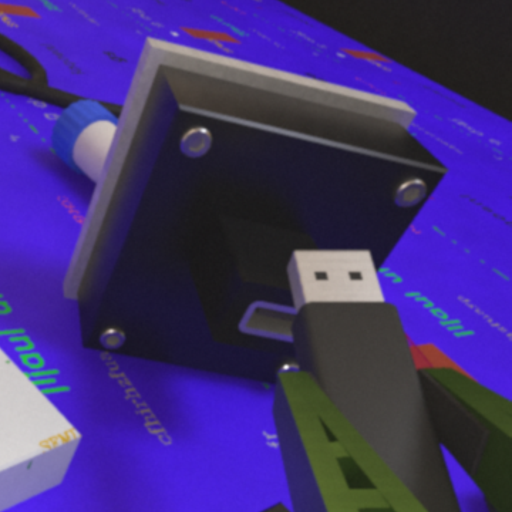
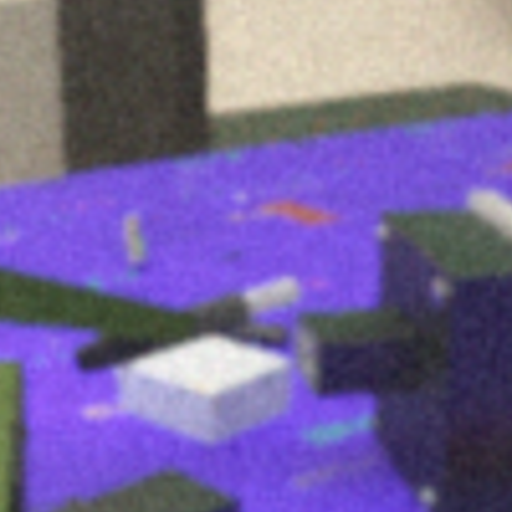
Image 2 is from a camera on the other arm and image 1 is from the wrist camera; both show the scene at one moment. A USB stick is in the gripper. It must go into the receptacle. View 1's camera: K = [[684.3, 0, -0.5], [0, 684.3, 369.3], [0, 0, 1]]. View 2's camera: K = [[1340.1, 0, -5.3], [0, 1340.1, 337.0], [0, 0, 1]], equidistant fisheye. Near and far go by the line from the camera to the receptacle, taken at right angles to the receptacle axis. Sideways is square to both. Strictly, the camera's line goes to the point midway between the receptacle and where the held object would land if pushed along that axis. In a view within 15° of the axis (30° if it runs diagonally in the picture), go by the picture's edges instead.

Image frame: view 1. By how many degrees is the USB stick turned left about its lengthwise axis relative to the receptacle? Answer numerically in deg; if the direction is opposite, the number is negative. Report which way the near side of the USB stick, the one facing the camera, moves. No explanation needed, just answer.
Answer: 16

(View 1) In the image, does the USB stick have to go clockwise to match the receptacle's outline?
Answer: Yes.

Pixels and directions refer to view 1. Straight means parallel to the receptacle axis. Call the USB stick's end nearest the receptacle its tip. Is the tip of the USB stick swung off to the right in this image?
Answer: Yes.

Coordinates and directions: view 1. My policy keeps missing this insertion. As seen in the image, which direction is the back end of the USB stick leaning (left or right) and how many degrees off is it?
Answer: Left, 11 degrees

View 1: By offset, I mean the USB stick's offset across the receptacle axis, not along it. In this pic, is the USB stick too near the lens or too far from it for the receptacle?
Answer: Too near

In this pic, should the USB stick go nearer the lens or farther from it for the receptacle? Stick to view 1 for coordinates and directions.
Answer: Farther

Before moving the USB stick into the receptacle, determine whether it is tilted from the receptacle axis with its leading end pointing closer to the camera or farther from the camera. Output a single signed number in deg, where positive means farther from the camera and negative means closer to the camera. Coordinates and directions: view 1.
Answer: -11

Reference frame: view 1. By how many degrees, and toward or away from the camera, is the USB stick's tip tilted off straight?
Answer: 11 degrees, toward the camera.
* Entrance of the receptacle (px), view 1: (281, 322)
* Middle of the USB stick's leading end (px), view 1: (327, 259)
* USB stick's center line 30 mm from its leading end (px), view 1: (367, 414)
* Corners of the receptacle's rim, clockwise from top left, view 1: (256, 306), (318, 319), (305, 339), (244, 326)
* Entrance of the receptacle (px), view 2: (305, 354)
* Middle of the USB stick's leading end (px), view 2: (295, 289)
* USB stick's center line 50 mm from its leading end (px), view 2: (83, 359)
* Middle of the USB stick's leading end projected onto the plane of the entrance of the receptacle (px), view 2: (306, 288)
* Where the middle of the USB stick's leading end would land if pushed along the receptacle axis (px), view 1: (322, 251)

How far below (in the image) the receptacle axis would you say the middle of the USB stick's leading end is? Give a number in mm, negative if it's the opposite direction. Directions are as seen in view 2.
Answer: -15

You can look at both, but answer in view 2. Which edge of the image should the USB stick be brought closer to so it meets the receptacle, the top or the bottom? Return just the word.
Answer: bottom
